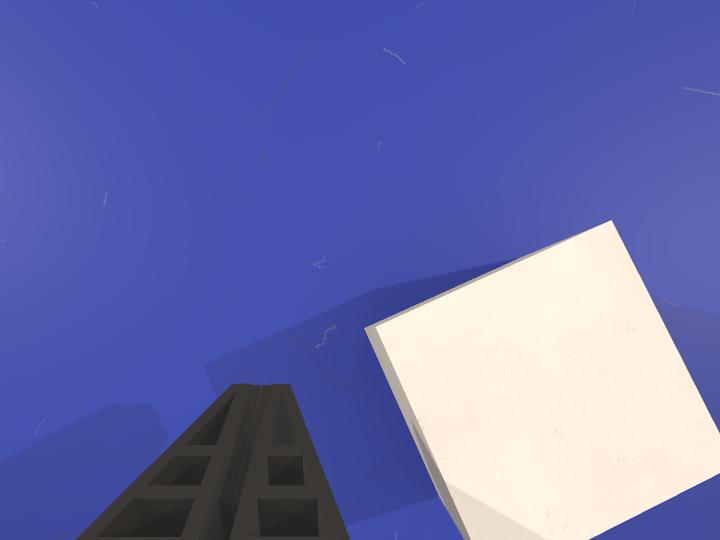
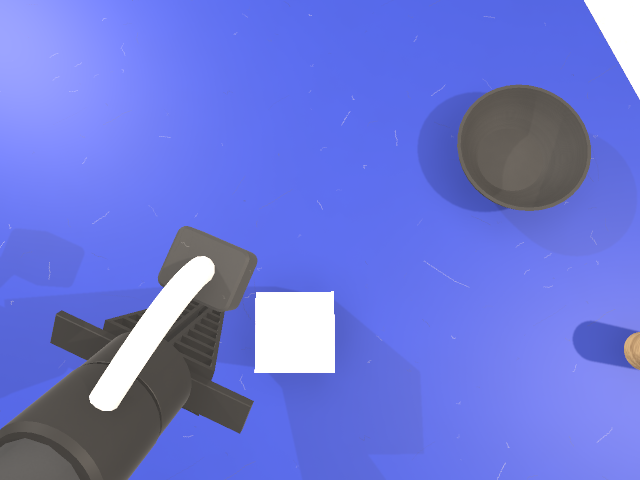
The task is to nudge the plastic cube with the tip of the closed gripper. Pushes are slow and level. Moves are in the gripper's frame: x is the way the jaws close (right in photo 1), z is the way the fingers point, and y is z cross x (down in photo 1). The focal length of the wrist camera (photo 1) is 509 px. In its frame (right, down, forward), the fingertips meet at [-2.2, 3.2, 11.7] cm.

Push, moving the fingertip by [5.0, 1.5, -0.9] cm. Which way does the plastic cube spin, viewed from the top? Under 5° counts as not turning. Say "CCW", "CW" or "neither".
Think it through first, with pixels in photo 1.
The push goes from [262, 408] to [478, 490].
In photo 1, it goes mostly right.
The center of mass is at [510, 382]. Projected to the push's height, it's at [542, 391].
The push's line passes below the center of mass.
Pushing right, below the center of mass, turns it counterclockwise.
Answer: CCW
